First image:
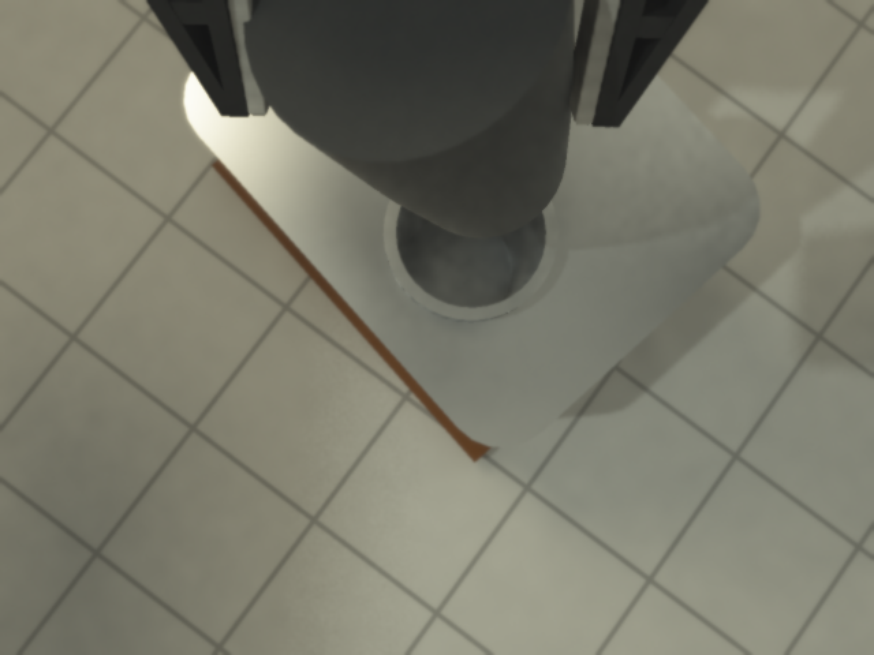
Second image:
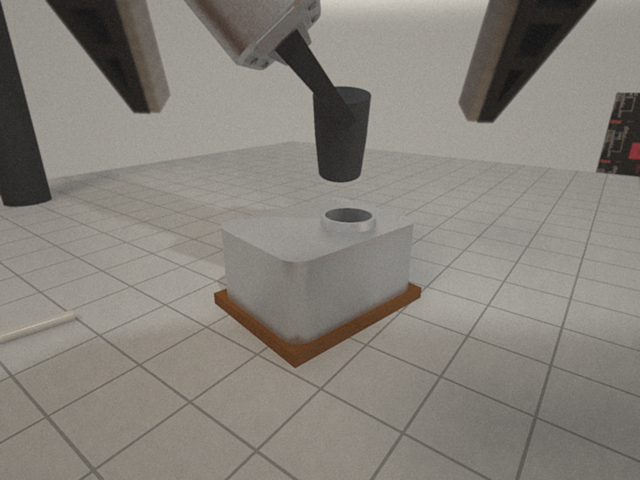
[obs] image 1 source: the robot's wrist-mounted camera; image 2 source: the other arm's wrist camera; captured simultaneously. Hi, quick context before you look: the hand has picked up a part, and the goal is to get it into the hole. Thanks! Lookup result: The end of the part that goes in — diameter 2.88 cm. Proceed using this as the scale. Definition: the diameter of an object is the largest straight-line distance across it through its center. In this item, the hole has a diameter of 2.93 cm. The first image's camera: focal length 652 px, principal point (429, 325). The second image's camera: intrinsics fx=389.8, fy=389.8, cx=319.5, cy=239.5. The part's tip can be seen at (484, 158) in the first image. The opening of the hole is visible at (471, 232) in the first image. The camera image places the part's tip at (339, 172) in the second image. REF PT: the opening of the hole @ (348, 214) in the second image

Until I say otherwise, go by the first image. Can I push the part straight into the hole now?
Not yet. Tilt the part's rear end 16° right, pivoting on its tip. Move the part 0.59 cm down in the image. Then guide it straight in.
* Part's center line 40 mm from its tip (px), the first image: (412, 22)
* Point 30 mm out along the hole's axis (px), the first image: (488, 189)
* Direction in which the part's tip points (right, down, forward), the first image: [0.25, 0.08, 0.96]
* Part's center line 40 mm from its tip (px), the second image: (341, 104)
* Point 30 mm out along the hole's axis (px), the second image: (350, 166)
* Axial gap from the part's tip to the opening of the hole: 2.64 cm
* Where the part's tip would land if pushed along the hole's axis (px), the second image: (338, 215)
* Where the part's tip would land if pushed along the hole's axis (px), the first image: (470, 202)
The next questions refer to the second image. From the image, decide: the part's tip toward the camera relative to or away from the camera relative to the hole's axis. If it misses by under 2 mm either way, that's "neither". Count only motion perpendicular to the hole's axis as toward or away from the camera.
neither
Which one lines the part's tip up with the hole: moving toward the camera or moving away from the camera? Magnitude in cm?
Away, 0.05 cm
